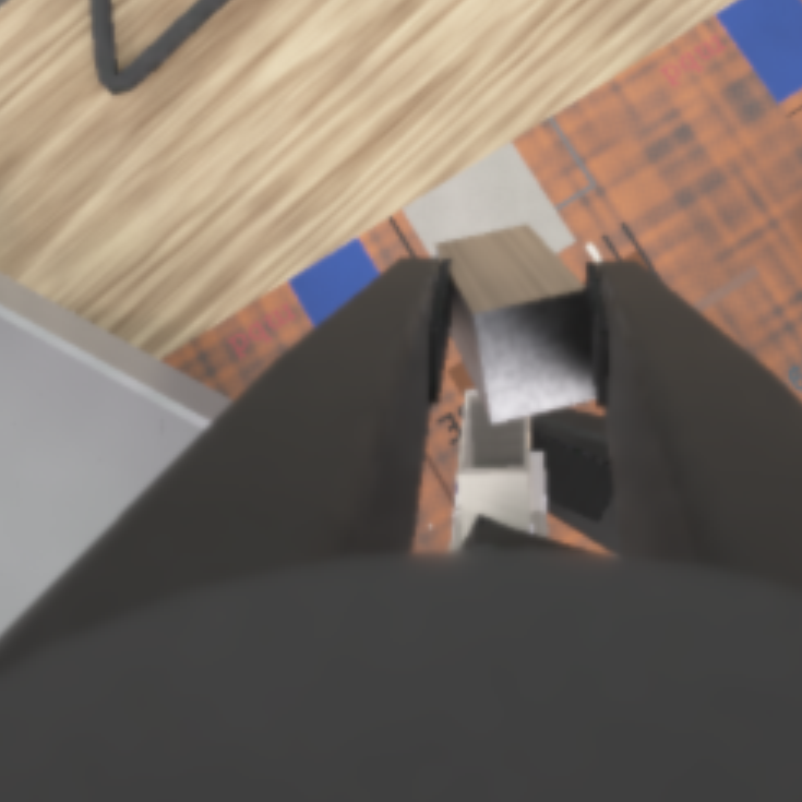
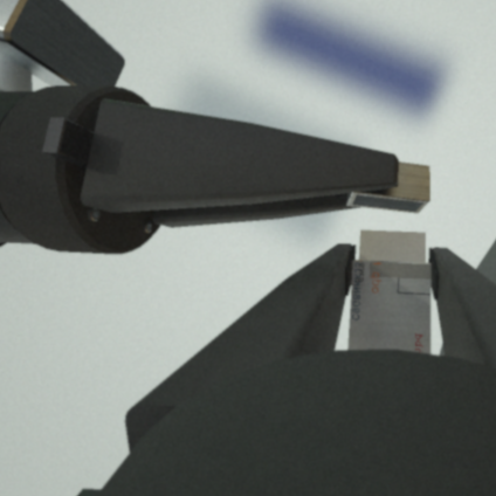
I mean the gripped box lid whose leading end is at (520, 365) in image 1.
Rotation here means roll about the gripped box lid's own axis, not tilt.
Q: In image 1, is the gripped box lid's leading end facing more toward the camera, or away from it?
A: away
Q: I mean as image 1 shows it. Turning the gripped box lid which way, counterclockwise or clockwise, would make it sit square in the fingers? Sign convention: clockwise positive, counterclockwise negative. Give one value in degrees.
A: 13.8
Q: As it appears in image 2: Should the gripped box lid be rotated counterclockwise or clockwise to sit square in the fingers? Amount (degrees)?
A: 13.8° counterclockwise
